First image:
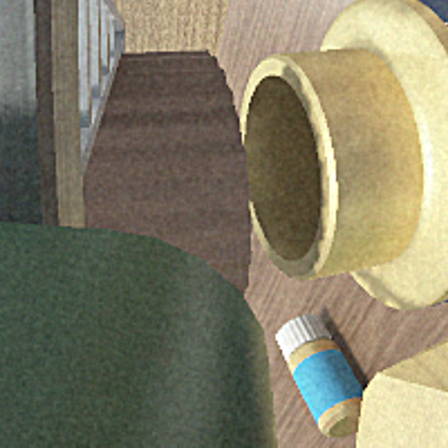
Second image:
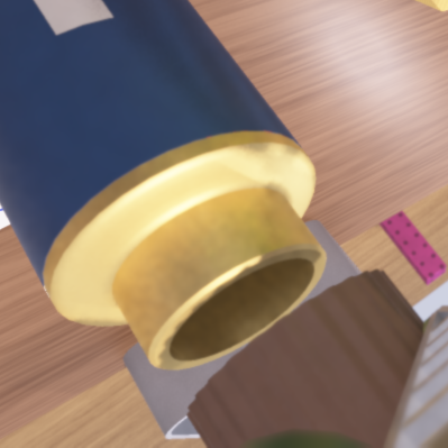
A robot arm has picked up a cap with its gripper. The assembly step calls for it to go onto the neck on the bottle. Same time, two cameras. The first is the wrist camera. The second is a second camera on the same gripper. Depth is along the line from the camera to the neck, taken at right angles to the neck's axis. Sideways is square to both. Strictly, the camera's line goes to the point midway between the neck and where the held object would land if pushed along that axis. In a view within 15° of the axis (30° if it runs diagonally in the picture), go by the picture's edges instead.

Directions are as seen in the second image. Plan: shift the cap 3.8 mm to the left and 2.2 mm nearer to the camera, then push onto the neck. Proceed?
No. Swing the cap's rear end 3.8° nearer to the camera, pivoting on its leading end. Then make that move, and push it straight on.
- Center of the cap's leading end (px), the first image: (210, 185)
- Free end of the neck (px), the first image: (278, 168)
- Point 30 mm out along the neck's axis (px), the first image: (82, 188)
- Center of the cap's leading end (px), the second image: (294, 342)
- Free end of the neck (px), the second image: (246, 310)
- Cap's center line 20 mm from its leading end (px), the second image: (358, 432)
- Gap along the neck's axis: 9.8 mm
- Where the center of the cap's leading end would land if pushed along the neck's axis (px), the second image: (266, 301)
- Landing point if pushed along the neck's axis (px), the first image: (269, 178)
